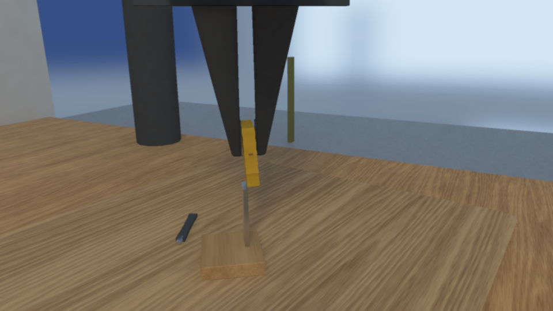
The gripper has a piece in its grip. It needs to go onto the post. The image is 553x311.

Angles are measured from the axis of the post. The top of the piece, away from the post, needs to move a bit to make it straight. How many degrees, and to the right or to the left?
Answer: 3.7° to the right
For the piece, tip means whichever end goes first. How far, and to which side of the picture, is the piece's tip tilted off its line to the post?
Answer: 3.7° to the right
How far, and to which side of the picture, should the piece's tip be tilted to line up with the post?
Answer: 3.7° to the left
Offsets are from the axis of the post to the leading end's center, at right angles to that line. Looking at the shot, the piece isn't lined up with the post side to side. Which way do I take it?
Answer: Left
